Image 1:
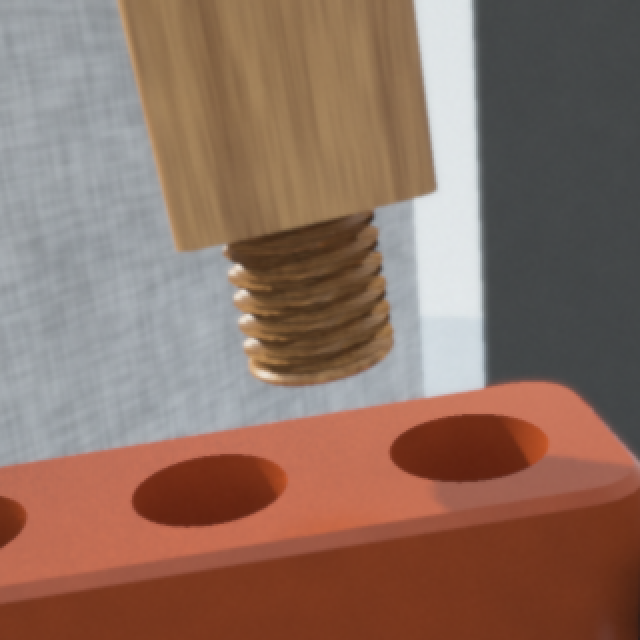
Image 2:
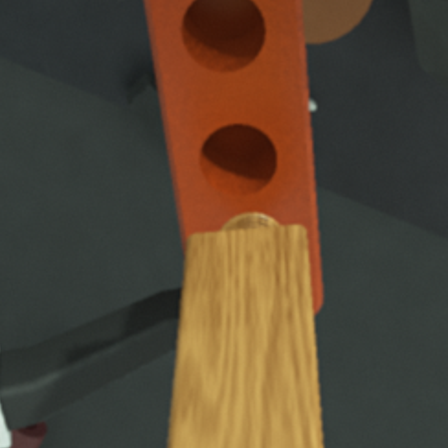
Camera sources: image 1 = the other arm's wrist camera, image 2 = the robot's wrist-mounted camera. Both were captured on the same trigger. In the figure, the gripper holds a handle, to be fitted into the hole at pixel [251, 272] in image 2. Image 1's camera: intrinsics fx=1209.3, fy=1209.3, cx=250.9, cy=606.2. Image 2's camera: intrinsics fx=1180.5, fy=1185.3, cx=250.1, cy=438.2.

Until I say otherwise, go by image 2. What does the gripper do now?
Swing the handle's tail end 4.1 degrees to the far side, pivoting on its tip. Move the handle 15 mm to the far side. Then push it straight in.
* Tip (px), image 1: (322, 357)
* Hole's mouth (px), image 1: (468, 446)
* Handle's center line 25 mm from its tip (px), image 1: (276, 108)
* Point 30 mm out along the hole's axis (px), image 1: (456, 161)
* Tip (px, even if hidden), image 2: (251, 244)
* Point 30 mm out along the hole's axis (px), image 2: (251, 348)
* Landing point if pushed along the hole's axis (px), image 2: (251, 216)
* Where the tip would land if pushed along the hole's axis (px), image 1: (333, 462)
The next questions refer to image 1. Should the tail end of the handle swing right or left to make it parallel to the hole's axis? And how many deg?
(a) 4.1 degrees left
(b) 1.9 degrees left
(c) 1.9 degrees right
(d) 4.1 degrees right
d
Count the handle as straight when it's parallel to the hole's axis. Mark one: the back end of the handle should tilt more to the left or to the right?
right
